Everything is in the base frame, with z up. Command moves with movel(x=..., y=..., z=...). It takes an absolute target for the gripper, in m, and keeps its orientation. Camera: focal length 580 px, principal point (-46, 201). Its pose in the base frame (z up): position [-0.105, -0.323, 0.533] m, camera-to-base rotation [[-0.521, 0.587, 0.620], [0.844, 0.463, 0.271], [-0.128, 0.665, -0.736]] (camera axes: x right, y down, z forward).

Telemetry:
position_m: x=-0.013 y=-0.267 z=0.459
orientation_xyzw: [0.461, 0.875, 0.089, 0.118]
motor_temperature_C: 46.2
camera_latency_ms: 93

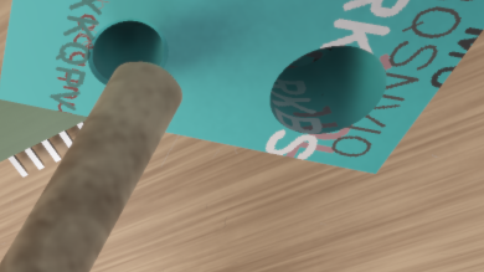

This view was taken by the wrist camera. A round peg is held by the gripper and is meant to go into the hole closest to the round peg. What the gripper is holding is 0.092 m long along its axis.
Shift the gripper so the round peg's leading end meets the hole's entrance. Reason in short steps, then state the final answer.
Now at x=-0.013 y=-0.267 z=0.459
Move by x=0.002 y=-0.005 z=-0.012
x: -0.013 + 0.002 = -0.011
y: -0.267 - 0.005 = -0.272
z: 0.459 - 0.012 = 0.447
Answer: movel(x=-0.011, y=-0.272, z=0.447)
